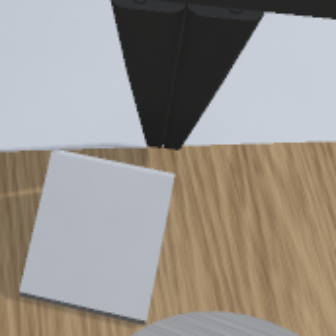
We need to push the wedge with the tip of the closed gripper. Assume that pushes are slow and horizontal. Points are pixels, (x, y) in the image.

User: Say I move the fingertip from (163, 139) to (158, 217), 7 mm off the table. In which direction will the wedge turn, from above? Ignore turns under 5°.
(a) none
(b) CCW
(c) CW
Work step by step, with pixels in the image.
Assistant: In the image, it goes mostly down.
The center of mass is at (100, 226).
The push's line passes right of the center of mass.
Pushing down, right of the center of mass, turns it clockwise.
Answer: c
